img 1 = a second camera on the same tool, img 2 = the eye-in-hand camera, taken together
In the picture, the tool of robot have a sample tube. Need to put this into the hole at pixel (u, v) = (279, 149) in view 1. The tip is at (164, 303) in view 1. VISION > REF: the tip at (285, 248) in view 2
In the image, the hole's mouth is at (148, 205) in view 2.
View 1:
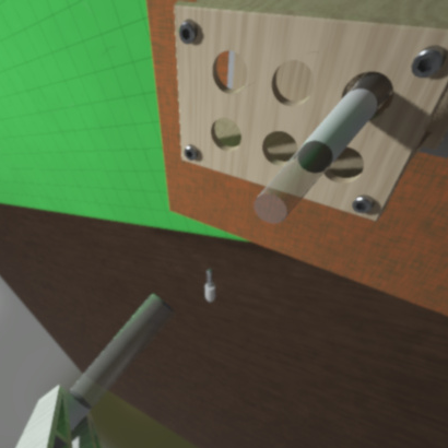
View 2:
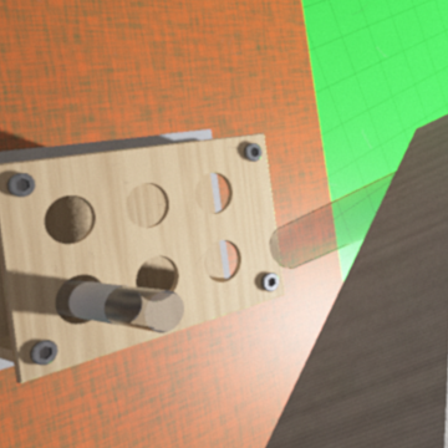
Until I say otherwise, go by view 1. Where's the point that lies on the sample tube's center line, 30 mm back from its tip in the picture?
(94, 383)

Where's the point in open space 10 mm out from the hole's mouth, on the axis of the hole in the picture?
(260, 170)

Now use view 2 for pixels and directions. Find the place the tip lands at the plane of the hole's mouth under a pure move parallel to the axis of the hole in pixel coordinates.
(118, 243)

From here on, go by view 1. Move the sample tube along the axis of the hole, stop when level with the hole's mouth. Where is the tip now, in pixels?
(313, 131)

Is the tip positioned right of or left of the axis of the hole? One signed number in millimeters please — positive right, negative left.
4

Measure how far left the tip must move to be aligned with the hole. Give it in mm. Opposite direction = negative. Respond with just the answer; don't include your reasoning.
4

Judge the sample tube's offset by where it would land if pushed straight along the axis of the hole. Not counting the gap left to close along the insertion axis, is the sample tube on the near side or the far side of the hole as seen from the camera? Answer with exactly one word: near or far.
near

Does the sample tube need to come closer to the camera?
No.

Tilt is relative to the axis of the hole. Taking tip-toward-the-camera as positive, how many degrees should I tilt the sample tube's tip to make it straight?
-19 degrees

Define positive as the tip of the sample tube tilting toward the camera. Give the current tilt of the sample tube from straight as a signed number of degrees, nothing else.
19

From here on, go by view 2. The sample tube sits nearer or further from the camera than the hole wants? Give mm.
Nearer, 7 mm.

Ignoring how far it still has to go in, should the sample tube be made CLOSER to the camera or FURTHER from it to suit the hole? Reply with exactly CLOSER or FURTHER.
FURTHER
